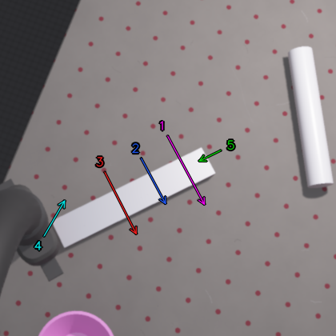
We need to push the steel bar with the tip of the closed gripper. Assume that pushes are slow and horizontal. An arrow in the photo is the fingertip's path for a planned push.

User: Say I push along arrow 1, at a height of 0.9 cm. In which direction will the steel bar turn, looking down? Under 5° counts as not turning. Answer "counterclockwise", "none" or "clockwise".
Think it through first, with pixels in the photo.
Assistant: The push goes from (167, 135) to (204, 204).
In the photo, it goes mostly down.
The center of mass is at (133, 198).
The push's line passes right of the center of mass.
Pushing down, right of the center of mass, turns it clockwise.
Answer: clockwise
